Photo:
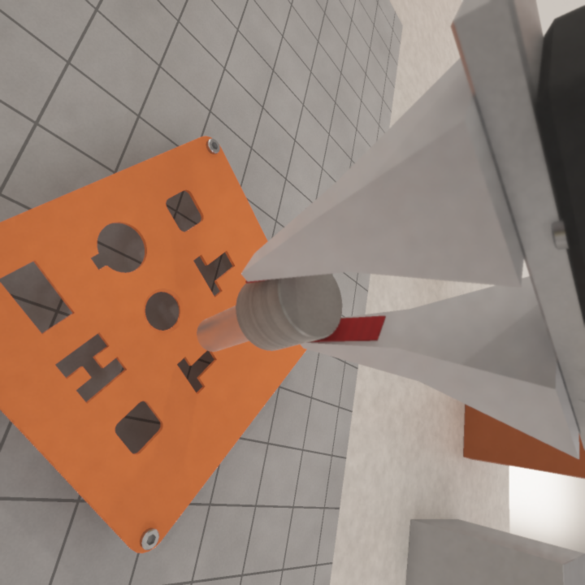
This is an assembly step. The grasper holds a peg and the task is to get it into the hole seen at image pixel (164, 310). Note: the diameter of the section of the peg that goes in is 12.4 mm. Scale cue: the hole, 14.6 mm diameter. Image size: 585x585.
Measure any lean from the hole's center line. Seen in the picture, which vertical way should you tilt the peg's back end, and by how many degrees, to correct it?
Down, 10°
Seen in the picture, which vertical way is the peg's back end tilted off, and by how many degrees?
Up, 10°
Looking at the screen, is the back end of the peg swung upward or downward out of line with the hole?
upward
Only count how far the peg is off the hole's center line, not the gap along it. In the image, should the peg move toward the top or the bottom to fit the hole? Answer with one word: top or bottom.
top
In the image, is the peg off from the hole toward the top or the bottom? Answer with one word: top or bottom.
bottom
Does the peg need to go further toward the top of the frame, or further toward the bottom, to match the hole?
Further toward the top
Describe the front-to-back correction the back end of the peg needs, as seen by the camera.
Leaning away from the camera
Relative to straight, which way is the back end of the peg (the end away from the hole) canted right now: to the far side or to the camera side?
Camera side
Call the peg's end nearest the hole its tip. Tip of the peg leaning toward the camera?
No
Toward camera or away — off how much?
10 mm away from the camera.
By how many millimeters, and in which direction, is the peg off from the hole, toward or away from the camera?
10 mm away from the camera
